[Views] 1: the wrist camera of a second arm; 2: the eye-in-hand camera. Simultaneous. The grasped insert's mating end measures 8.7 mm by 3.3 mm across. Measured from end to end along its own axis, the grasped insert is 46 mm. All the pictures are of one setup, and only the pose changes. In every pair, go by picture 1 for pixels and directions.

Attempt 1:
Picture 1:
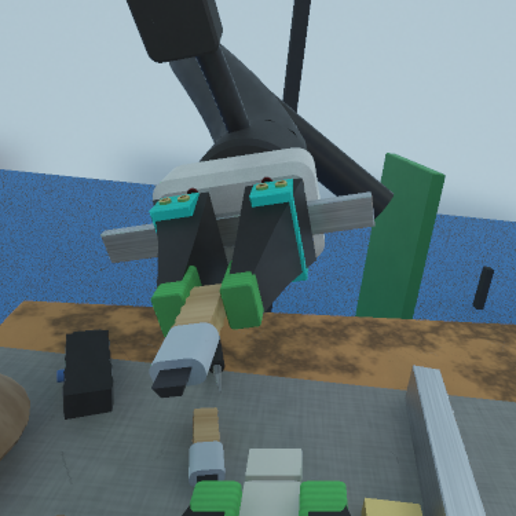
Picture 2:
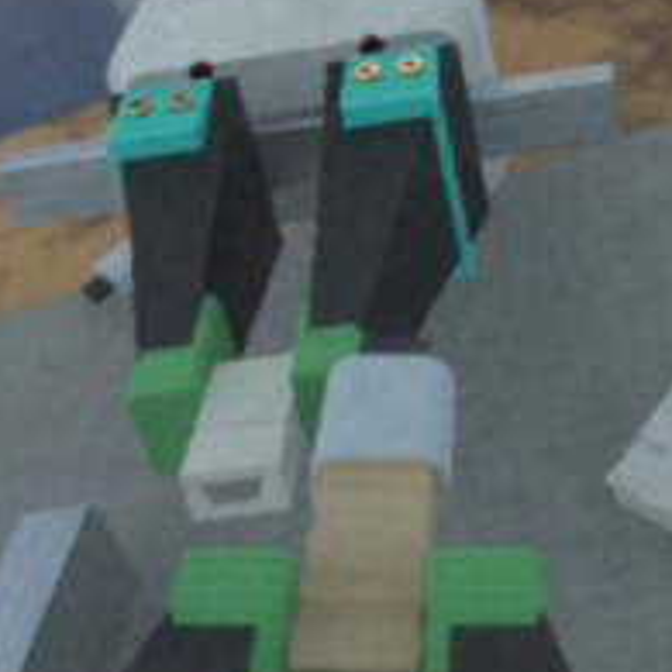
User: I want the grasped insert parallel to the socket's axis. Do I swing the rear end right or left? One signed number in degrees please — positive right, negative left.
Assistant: -1.0
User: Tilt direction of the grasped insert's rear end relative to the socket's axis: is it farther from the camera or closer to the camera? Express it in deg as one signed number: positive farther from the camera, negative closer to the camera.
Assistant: 0.4
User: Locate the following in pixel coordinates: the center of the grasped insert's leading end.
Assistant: (169, 392)
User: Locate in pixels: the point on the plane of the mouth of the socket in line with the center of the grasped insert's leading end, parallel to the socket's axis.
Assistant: (166, 399)

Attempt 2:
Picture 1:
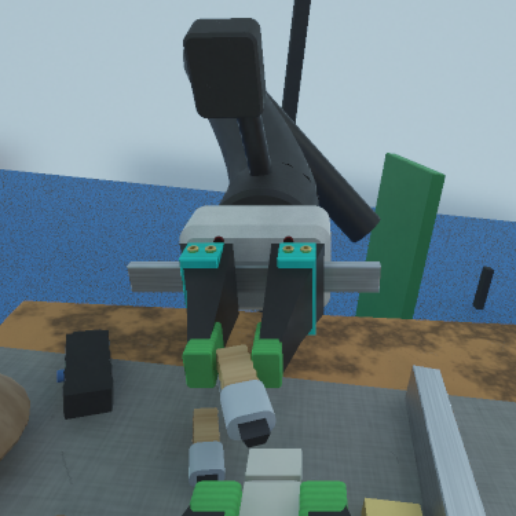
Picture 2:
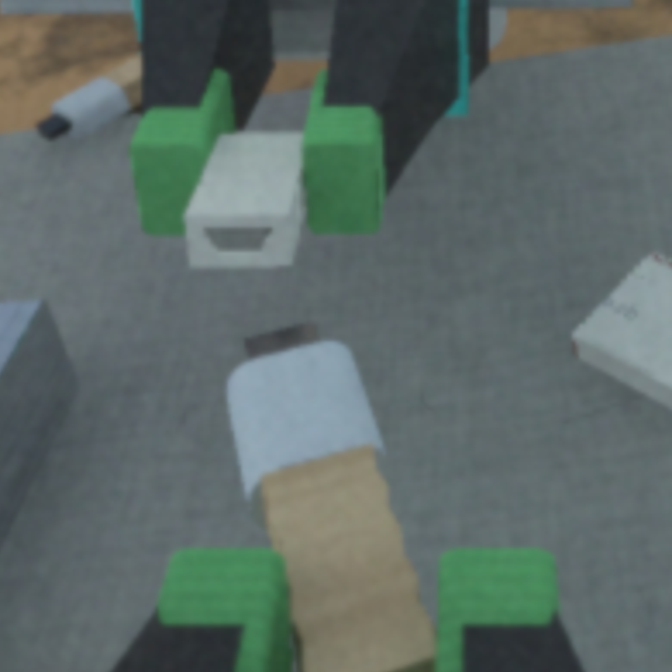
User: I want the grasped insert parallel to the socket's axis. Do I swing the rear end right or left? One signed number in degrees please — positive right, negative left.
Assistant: 18.3
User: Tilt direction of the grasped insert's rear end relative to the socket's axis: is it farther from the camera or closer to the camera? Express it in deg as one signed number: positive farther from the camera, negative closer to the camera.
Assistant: 8.0
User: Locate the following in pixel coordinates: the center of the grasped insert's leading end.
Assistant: (256, 441)
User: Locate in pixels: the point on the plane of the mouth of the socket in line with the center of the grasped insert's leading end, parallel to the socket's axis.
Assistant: (251, 476)

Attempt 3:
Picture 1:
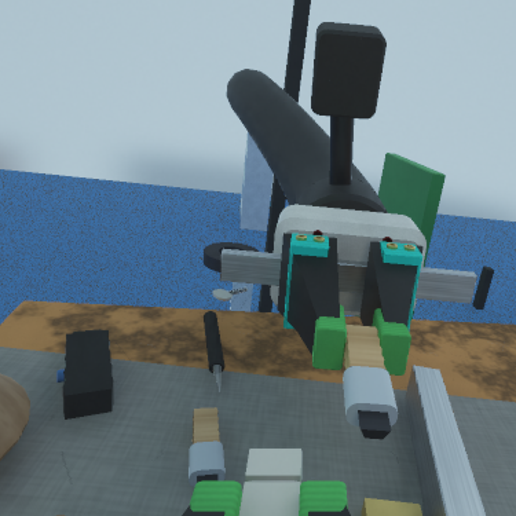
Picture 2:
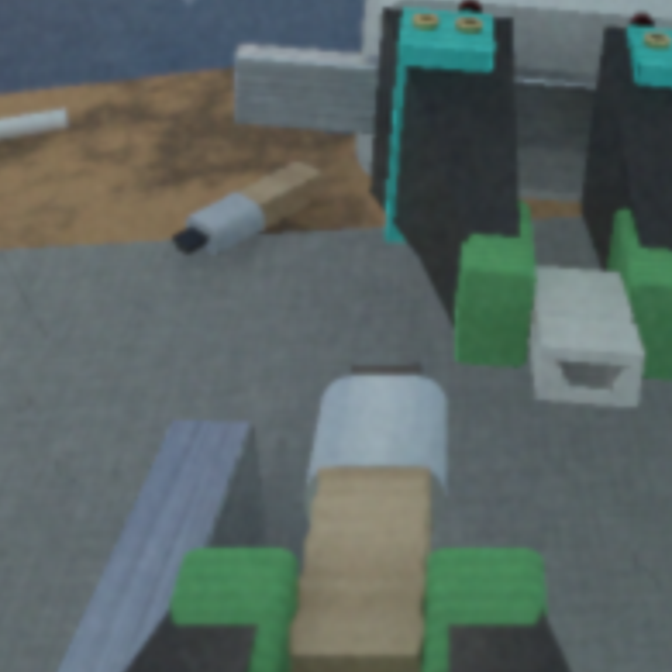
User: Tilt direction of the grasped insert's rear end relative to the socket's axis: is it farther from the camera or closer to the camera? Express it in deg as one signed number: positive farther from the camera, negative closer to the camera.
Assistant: 1.3
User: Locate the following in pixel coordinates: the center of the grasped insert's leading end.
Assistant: (374, 434)
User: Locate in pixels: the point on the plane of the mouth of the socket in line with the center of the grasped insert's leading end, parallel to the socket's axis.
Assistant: (377, 454)

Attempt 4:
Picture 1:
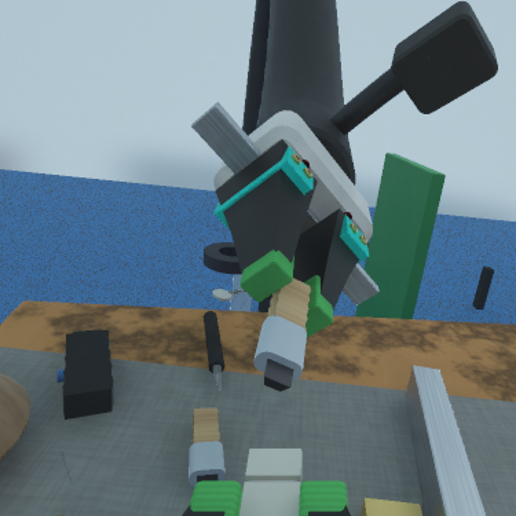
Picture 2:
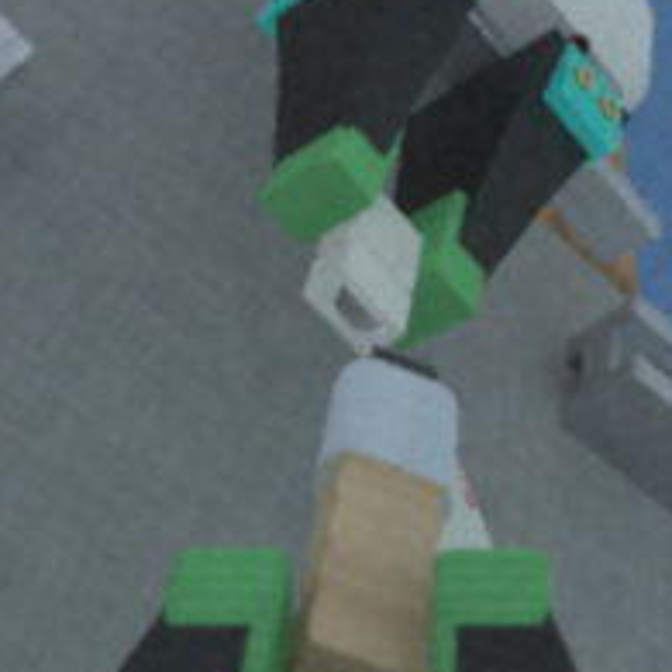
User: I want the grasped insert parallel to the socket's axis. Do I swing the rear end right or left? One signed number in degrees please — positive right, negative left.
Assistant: -2.8
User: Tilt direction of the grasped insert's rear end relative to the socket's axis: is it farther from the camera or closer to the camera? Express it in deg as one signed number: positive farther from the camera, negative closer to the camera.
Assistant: -6.8
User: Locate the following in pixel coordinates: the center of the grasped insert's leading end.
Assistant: (274, 385)
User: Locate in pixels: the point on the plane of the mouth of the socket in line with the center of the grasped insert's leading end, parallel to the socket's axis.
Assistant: (269, 430)

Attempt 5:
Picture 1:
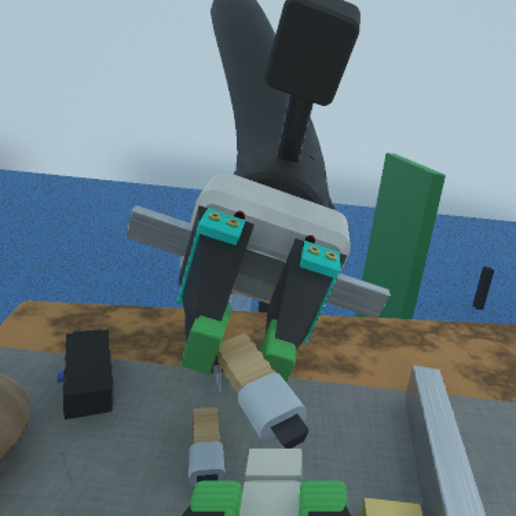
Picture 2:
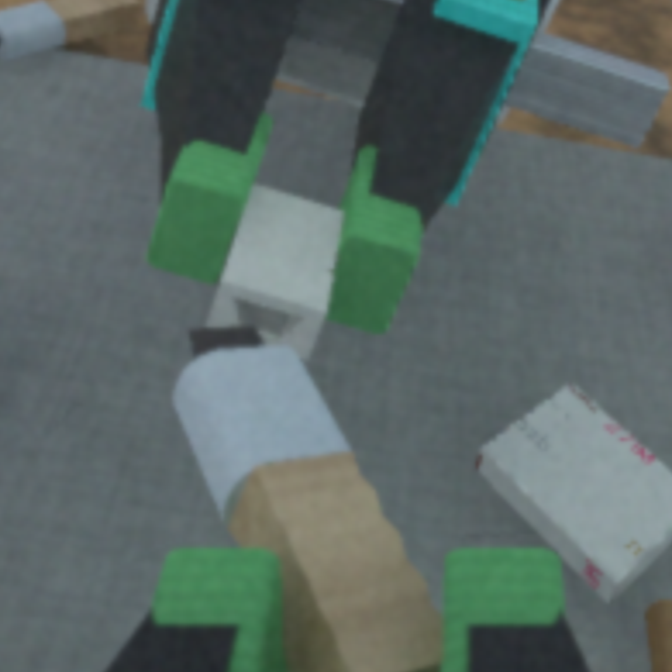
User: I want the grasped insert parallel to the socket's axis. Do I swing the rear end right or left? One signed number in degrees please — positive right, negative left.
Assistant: 31.9
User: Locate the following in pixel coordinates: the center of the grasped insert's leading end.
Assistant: (296, 441)
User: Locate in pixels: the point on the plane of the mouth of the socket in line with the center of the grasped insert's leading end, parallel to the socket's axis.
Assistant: (295, 458)
